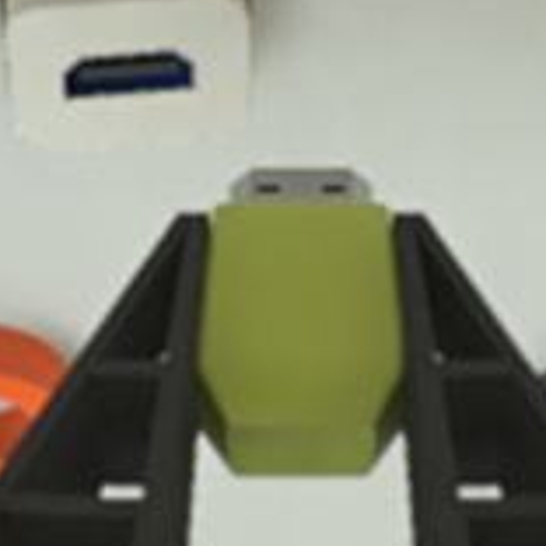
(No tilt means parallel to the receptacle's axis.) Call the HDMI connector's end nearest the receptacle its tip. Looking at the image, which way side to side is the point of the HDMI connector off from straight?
Right

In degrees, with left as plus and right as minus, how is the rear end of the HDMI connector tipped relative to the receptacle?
+9°

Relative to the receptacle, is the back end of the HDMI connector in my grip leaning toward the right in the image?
No

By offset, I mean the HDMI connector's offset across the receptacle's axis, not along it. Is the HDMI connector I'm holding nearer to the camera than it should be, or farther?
It's farther than it should be.

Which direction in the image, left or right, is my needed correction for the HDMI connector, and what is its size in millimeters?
Left, 15.7 mm

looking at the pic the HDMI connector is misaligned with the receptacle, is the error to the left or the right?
to the right

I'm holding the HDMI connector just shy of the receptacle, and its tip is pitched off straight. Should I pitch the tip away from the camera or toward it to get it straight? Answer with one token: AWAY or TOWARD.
TOWARD
